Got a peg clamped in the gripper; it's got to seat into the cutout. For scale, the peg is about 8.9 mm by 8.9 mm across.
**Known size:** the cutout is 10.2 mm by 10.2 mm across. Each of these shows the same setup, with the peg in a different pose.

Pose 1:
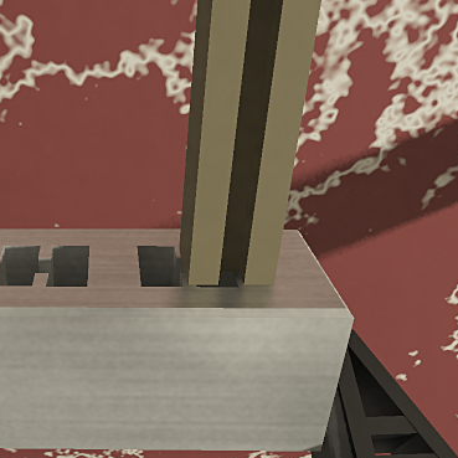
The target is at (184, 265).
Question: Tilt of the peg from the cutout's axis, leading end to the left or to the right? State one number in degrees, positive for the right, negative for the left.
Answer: 0
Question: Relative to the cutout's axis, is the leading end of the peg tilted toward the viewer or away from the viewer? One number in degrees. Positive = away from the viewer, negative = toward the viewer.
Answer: 0
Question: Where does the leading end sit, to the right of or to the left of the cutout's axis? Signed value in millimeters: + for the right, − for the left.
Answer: 4.3
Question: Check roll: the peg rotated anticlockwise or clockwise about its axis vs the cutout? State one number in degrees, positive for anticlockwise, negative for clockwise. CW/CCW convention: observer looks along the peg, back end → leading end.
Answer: 1
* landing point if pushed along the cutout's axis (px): (223, 266)

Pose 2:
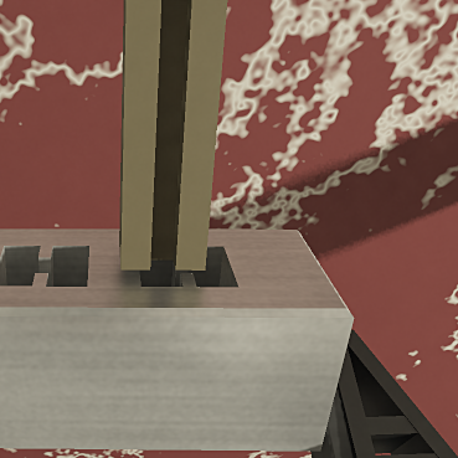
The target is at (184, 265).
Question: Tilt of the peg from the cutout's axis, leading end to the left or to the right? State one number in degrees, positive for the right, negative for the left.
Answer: 1
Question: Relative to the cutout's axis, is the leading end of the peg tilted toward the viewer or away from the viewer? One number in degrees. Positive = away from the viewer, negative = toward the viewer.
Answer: -6
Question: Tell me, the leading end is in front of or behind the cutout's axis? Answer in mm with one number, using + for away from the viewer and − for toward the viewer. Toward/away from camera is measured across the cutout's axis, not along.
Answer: 0.7
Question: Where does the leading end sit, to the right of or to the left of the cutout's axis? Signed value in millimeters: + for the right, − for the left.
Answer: -2.8
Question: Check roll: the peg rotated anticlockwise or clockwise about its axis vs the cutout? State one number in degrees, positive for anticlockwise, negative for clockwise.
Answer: 0
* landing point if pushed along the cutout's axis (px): (159, 261)

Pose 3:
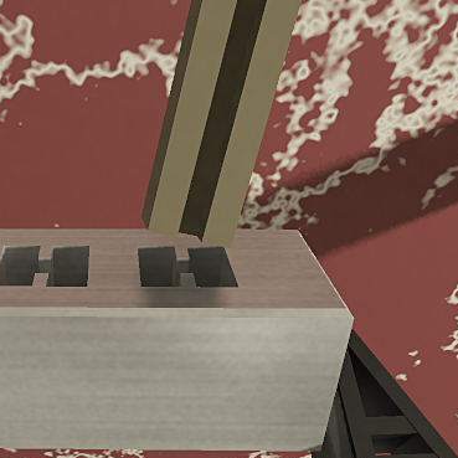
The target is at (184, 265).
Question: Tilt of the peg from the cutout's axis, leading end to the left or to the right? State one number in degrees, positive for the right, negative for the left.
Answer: -10
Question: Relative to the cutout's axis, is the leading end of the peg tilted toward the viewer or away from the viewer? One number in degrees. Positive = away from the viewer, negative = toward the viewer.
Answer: -14
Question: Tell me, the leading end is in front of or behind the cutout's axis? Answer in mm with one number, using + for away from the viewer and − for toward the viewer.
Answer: 1.7
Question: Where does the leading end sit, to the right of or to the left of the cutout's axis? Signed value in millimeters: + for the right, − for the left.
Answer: -0.4
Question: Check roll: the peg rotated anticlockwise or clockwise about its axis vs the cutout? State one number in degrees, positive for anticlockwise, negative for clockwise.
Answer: 0
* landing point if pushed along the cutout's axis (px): (181, 258)

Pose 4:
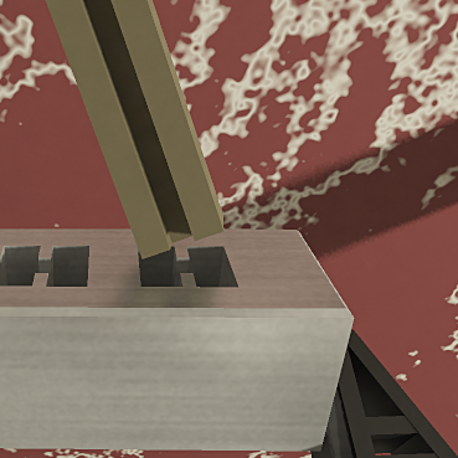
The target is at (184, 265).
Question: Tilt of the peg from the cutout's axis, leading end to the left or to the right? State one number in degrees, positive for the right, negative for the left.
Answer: 23
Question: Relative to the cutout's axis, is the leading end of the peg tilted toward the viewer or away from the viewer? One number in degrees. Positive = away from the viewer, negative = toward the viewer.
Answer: -12
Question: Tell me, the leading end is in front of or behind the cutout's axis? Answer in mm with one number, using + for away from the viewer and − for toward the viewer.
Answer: 1.5
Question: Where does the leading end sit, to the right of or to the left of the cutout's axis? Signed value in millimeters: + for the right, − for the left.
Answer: -0.3
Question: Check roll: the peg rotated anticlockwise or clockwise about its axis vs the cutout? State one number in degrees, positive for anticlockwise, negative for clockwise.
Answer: -7
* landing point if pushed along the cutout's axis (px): (182, 259)

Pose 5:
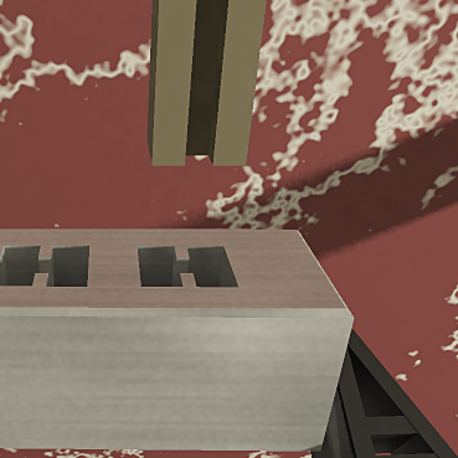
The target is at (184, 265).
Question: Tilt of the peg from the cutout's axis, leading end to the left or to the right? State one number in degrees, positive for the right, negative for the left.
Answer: 0
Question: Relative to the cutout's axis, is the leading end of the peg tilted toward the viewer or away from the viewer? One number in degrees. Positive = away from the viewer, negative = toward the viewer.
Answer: 0
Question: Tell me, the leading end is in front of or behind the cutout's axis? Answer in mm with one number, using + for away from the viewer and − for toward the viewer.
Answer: 0.5
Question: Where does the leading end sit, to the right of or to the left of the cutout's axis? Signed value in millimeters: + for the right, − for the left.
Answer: -0.1
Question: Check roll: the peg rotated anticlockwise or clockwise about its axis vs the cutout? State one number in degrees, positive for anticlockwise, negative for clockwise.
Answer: 0
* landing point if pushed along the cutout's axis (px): (184, 263)

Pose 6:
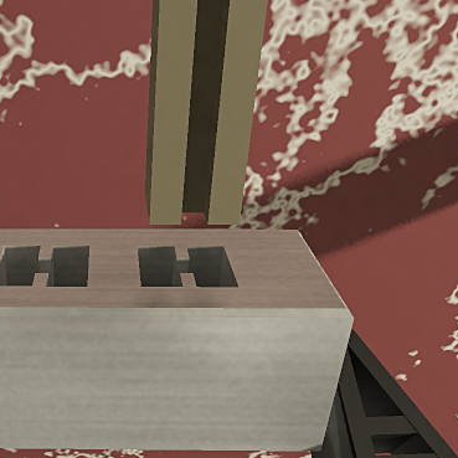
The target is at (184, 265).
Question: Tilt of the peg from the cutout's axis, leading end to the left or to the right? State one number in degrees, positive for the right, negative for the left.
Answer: 0
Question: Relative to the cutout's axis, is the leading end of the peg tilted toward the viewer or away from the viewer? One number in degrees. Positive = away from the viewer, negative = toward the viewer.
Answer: 0
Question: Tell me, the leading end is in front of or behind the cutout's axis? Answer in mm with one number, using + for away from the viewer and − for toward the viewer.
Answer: 0.0
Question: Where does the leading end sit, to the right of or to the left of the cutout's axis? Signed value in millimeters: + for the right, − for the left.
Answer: 0.0
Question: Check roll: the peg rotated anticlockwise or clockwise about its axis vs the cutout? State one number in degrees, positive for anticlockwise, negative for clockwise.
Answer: 0
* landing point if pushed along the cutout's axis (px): (184, 265)

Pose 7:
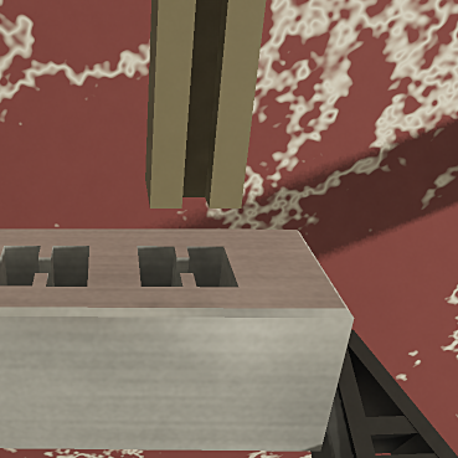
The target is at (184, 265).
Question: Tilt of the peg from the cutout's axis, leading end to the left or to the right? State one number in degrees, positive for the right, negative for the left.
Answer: 0
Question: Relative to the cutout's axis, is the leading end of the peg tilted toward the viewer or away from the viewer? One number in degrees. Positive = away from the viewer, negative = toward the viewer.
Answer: -1
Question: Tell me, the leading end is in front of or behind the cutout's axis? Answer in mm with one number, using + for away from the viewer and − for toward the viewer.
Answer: 0.0
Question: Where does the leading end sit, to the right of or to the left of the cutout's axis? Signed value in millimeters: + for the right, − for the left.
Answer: 0.0
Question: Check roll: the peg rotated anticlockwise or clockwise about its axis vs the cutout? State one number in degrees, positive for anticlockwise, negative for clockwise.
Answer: 0
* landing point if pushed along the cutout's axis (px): (184, 265)

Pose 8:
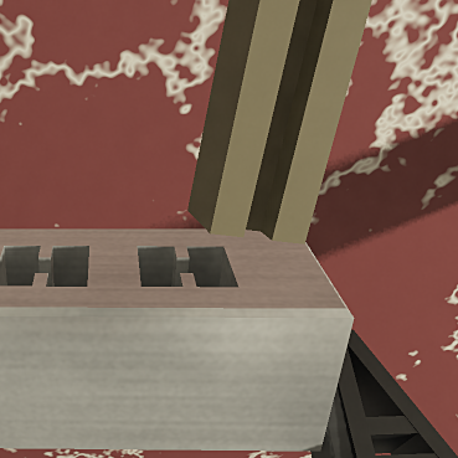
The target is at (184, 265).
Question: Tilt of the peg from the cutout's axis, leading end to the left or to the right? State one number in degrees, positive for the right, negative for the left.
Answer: -6
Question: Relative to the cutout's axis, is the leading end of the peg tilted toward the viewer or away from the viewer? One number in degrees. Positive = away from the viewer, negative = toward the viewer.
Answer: -10
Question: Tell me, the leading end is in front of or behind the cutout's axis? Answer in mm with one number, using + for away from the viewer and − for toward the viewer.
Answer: -5.6
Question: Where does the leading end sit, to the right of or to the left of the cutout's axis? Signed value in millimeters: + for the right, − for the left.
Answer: 5.4
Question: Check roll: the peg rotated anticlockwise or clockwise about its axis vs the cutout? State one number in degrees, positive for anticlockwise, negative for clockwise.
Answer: 6
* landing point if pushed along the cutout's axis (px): (233, 293)
